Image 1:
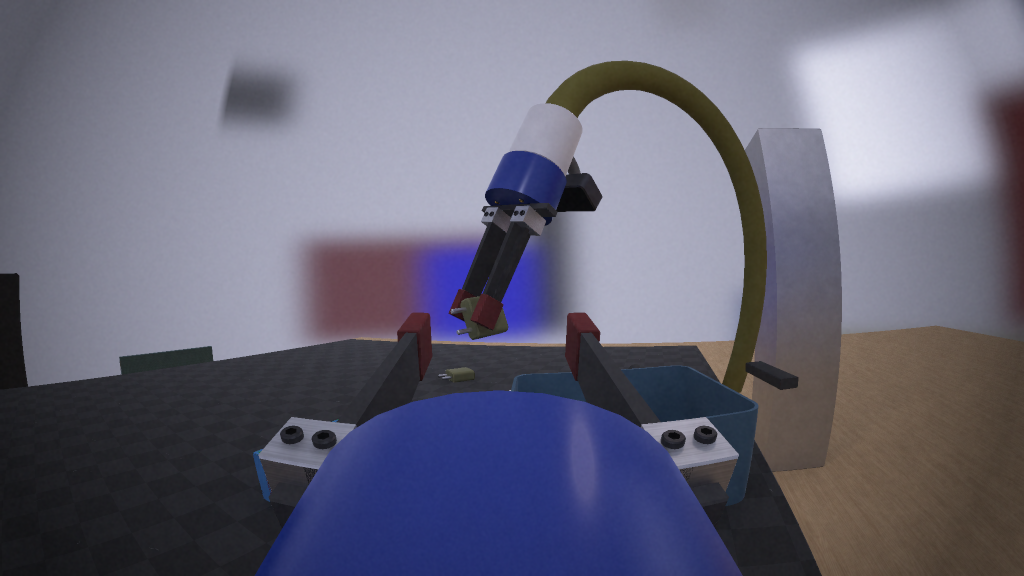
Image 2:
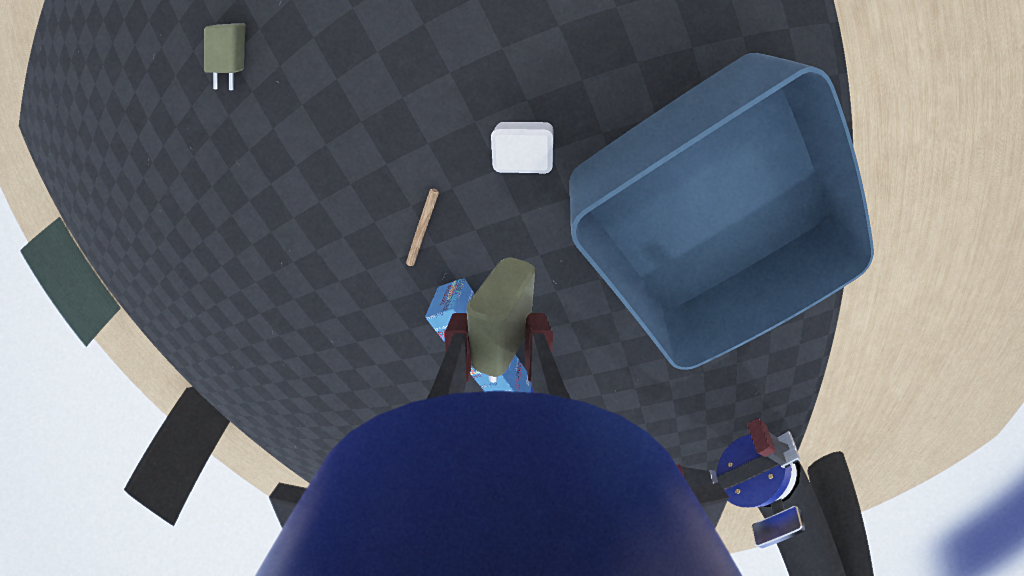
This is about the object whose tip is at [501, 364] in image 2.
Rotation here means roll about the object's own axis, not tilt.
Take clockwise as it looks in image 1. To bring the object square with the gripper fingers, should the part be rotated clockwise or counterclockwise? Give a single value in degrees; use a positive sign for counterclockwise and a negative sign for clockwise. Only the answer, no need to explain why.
-25
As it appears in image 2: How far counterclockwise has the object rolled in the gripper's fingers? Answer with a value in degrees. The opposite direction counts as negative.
-25
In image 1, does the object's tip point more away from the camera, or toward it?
toward
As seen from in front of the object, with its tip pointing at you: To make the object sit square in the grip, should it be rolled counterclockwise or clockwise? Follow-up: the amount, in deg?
25° clockwise
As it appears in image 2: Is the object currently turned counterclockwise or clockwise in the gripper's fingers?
clockwise
